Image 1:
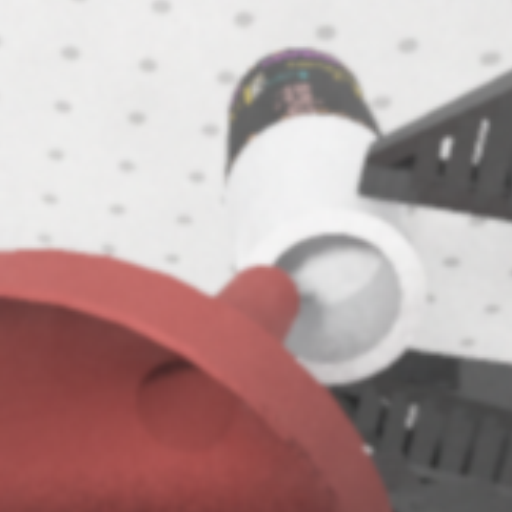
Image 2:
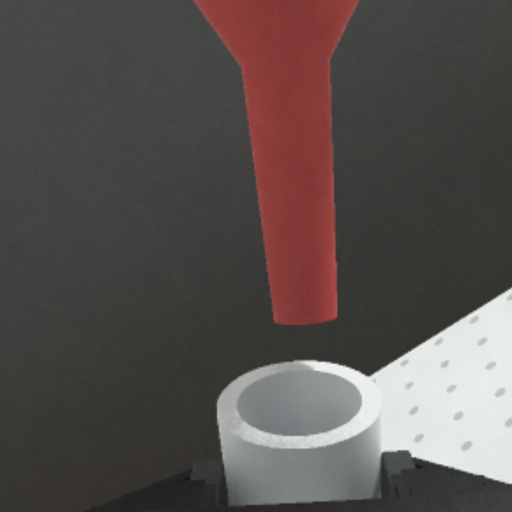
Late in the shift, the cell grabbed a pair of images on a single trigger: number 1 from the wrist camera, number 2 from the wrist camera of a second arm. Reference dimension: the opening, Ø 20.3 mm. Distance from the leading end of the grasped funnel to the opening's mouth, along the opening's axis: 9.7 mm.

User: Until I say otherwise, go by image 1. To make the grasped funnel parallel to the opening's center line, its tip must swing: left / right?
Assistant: Left

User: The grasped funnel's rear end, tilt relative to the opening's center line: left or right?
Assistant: Left

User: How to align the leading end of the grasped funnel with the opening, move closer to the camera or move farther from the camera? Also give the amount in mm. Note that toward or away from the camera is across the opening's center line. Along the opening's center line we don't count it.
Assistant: 4.6 mm farther

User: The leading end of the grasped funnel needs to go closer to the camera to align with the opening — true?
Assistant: No
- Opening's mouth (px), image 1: (330, 299)
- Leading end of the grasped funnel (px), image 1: (262, 300)
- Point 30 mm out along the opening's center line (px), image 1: (345, 379)
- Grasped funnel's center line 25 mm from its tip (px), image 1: (214, 365)
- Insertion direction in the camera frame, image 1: [0.14, -0.42, 0.90]
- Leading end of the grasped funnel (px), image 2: (305, 318)
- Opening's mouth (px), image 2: (299, 400)
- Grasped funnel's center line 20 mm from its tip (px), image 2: (295, 191)
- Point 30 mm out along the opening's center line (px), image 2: (289, 216)
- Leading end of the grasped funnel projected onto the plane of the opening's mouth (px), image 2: (308, 369)
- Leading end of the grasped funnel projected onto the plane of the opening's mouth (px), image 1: (261, 278)
